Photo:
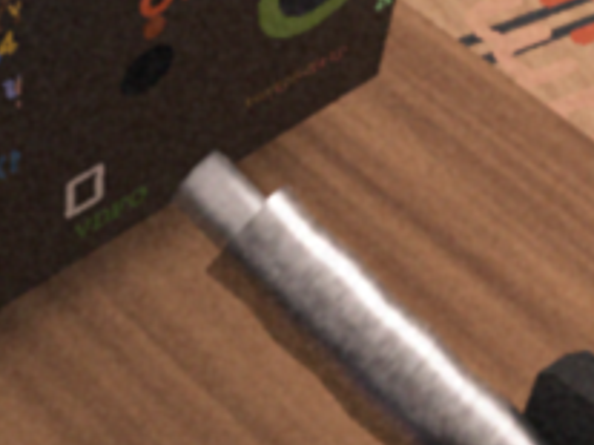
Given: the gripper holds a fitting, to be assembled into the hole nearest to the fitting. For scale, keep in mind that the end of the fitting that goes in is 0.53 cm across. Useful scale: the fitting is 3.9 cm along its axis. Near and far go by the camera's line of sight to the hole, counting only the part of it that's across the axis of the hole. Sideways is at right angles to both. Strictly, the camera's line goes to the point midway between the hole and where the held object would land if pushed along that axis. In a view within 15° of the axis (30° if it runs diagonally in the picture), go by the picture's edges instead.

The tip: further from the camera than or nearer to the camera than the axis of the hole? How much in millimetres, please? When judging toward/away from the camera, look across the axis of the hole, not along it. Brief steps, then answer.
Tip at [193, 175], hole at [147, 70]
Gap along the axis ≈ 10.6 mm
Pushed straight in, it lands at [110, 85]
Its miss has a component of 14.8 px nearer to the camera
Scale that way ≈ 5.99 px/mm
Offset = 14.8 / 5.99 = 2.5 mm
Answer: Nearer, 2.5 mm

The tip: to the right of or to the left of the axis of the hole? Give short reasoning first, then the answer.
Tip at [193, 175], hole at [147, 70]
Gap along the axis ≈ 10.6 mm
Pushed straight in, it lands at [110, 85]
Its miss has a component of 37.4 px to the left
Scale that way ≈ 12.37 px/mm
Offset = 37.4 / 12.37 = 3.0 mm
Answer: Left

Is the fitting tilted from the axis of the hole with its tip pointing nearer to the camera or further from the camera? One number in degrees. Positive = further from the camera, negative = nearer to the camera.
-20

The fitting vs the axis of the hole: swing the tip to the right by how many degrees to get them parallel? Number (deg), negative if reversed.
2
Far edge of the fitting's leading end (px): [195, 177]
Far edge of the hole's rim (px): [158, 82]
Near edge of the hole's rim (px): [136, 58]
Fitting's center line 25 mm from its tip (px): [440, 419]
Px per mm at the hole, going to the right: 12.2
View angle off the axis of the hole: 61°
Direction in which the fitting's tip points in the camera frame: [-0.71, -0.66, 0.25]
